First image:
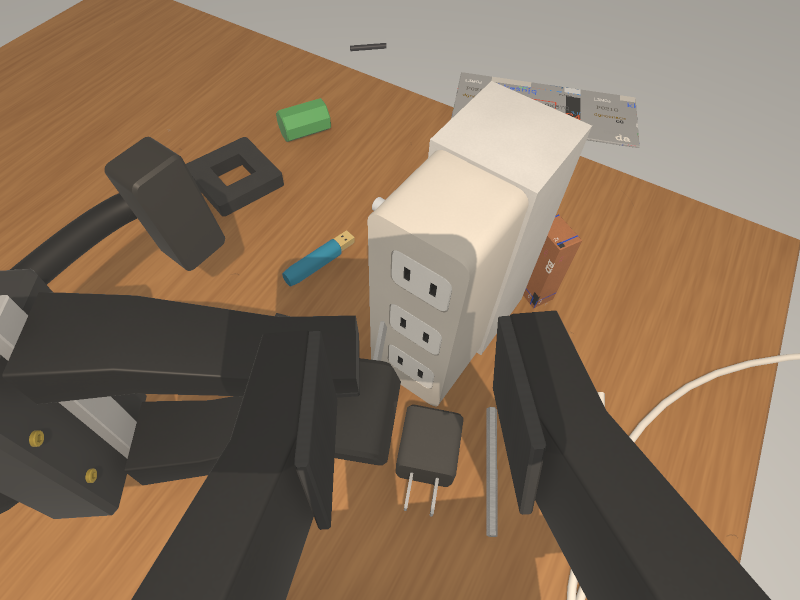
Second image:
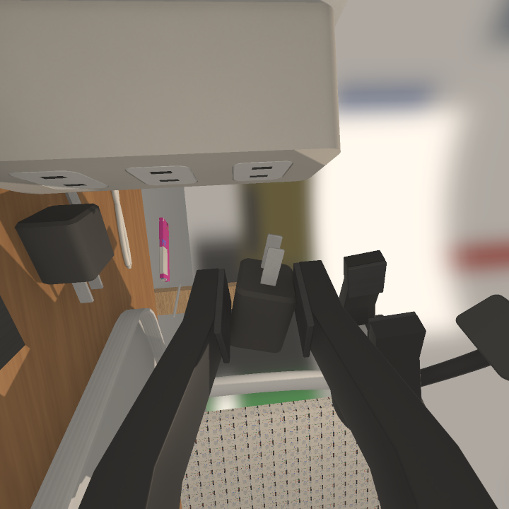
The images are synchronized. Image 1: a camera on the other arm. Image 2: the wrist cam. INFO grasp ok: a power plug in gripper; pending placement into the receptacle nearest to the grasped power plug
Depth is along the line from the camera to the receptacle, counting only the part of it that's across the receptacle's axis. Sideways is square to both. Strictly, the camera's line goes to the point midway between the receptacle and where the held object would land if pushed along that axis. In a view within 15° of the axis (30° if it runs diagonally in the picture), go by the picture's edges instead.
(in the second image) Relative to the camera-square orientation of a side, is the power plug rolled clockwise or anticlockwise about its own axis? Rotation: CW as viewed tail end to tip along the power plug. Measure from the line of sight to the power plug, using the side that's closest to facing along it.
clockwise
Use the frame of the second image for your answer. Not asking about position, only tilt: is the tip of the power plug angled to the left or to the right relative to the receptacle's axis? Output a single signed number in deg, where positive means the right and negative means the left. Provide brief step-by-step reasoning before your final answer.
Tip at [276, 241]
30 mm back along its center line: [261, 298]
If it were straight, that would be at [280, 313]
The difference has a component of 17.9 px to the left
At about 2.28 px/mm, that's 17.9 / 2.28 = 7.9 mm
Its tail end leans asin(7.9 / 30) = 15° that way, so its tip points to the right
Answer: 15
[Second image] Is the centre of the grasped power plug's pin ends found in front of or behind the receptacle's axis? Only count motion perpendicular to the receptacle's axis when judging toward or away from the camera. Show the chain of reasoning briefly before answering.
The second image: tip at [276, 241], receptacle at [260, 172]
The first image: tip at [367, 321], receptacle at [419, 282]
Let g be the gap along the axis, d the offset away from the second image's camera, and s the offset to the right in the second image
s ≈ 4.6 mm
In the second image it looks 27.2 mm out along the axis: 0.97 g + 0.25 d - 0.01 s = 27.2
In the first image it looks -5.1 mm across the axis (right is positive): 0.89 d - 0.46 s = -5.1
Solving: g = 29.0 mm, d = -3.4 mm
Answer: in front
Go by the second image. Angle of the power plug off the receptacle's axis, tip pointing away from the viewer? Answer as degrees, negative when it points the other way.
-25
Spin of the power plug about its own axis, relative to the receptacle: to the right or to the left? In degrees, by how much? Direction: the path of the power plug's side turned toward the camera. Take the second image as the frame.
left, 5°
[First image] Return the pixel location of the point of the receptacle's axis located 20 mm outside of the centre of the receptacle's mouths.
[390, 316]
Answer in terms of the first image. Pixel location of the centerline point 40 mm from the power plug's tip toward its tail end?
[345, 430]
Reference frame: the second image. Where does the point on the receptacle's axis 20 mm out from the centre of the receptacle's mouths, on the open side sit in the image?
[263, 220]
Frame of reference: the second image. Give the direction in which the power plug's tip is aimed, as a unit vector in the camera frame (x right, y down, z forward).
[0.18, -0.87, -0.47]
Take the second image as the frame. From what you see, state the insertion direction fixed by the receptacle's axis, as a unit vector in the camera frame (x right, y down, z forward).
[-0.07, -1.00, -0.06]
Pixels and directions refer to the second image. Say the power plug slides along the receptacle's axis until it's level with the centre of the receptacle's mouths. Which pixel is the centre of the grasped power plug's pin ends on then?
[271, 169]
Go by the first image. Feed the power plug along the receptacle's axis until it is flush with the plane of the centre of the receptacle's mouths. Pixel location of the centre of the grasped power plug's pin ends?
[412, 271]
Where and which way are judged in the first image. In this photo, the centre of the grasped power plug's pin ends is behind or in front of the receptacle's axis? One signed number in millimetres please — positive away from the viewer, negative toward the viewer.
-2.5
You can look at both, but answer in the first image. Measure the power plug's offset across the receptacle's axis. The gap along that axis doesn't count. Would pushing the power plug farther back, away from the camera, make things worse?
No
